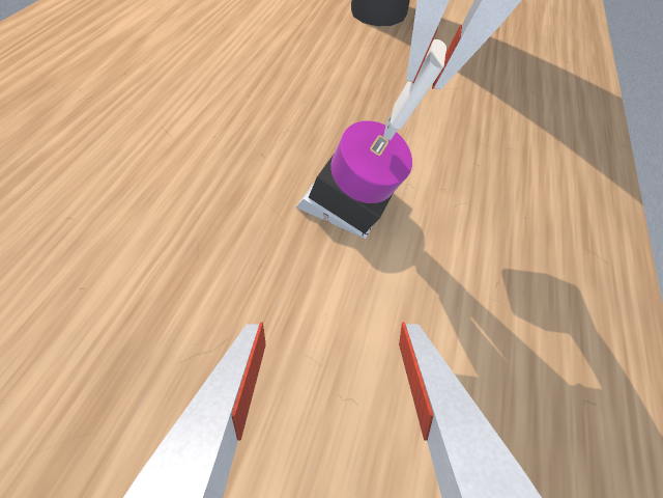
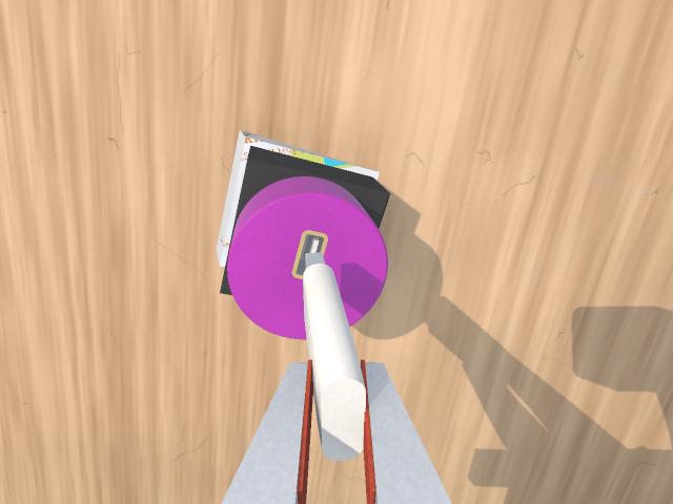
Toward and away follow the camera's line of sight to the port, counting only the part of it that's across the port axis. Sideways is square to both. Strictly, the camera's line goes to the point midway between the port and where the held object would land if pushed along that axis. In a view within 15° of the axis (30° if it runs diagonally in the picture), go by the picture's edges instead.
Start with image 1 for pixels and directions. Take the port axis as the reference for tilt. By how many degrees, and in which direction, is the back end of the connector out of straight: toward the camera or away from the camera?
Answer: 3°, toward the camera
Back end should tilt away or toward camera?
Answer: away
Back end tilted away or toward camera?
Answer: toward
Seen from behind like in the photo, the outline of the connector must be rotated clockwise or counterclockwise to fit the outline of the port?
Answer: clockwise
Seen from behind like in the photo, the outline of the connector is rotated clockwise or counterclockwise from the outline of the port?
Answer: counterclockwise
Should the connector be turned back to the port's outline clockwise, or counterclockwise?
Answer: clockwise
